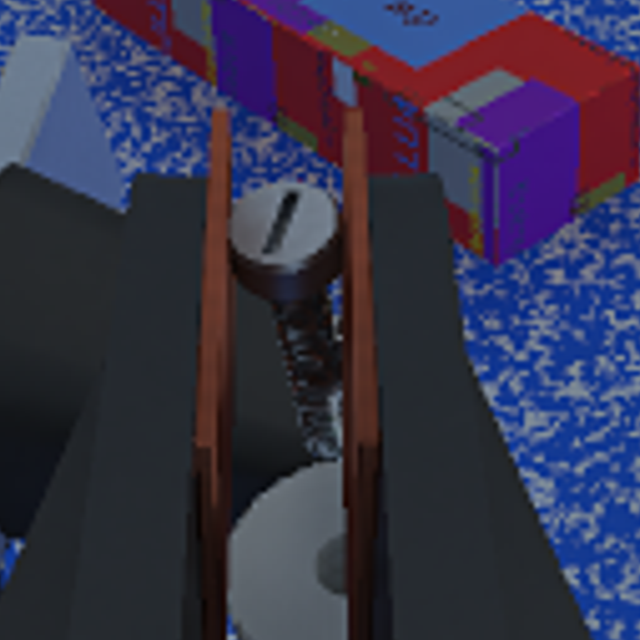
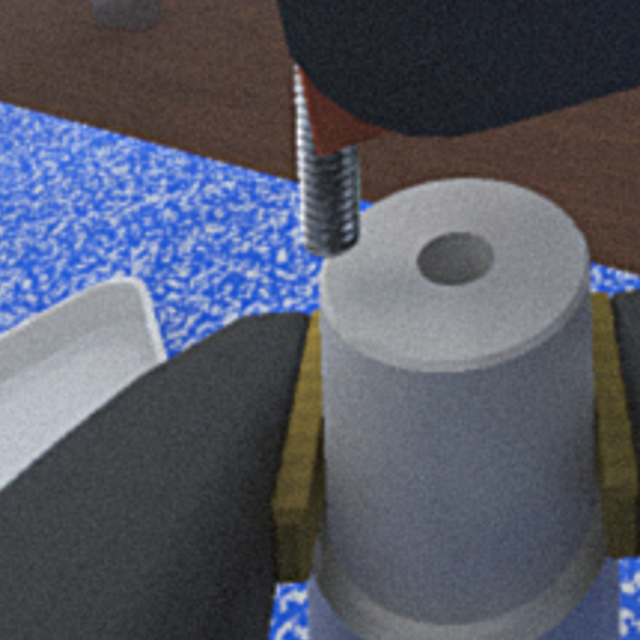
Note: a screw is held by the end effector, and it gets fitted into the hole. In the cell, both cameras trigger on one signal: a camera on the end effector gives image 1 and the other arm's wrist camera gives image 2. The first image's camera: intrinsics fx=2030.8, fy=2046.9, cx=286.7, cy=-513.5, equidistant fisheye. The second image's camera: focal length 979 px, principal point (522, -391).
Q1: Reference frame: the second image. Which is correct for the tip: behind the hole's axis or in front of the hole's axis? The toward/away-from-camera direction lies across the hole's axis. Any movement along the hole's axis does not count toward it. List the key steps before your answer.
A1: The second image: tip at (331, 239), hole at (455, 257)
The first image: tip at (334, 441), hole at (353, 563)
Let g be the gap along the axis, d the offset away from the second image's camera, and s the offset to the right in the second image
s ≈ -8.4 mm
In the second image it looks 1.6 mm out along the axis: 0.82 g + 0.58 d + 0.04 s = 1.6
In the first image it looks 0.8 mm across the axis (right is positive): 0.96 d - 0.27 s = 0.8
Solving: g = 3.4 mm, d = -1.5 mm
Answer: In front
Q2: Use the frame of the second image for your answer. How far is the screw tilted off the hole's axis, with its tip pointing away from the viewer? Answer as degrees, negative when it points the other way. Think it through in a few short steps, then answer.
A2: If it were straight, the screw would be seen about 56° from end-on
It's seen about 56° from end-on
Its back end leans 56 - 56 = 0°
Answer: 0
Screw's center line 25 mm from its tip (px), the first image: (282, 223)
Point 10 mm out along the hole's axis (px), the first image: (334, 490)
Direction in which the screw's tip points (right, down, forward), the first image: [0.15, 0.86, 0.49]
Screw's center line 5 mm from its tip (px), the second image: (329, 166)
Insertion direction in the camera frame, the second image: [0.03, 1.00, 0.03]
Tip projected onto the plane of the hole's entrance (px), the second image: (333, 289)
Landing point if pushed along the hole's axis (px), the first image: (340, 466)
